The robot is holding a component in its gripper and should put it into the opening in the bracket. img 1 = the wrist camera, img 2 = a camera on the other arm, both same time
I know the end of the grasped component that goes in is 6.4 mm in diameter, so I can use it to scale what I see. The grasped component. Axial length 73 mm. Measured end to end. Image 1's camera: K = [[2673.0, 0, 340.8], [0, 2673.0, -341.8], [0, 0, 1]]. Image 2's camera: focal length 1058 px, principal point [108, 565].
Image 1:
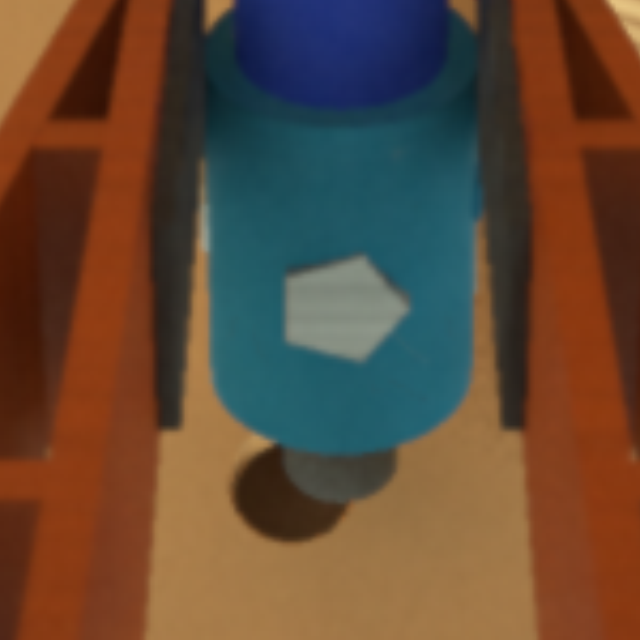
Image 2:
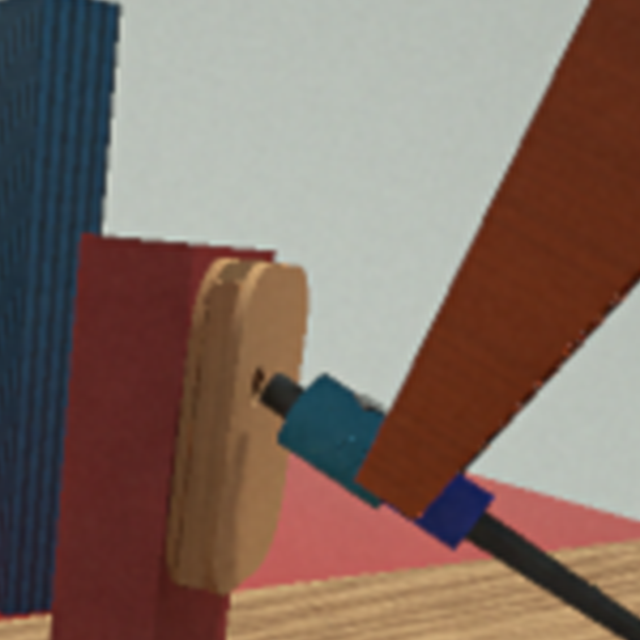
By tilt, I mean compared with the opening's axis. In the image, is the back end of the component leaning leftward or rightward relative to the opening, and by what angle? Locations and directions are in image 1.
Rightward, 7.1°
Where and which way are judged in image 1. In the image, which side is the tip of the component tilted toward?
Left
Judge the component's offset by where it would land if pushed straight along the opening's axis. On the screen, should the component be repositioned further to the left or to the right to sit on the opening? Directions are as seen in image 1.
It should be repositioned further to the left.
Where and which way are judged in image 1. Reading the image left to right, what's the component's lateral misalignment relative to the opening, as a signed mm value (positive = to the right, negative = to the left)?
+2.8 mm
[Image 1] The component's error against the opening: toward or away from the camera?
Toward
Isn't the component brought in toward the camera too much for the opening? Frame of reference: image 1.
Yes
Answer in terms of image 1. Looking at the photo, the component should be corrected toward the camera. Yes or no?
No
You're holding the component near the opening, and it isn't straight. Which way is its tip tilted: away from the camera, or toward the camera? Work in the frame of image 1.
toward
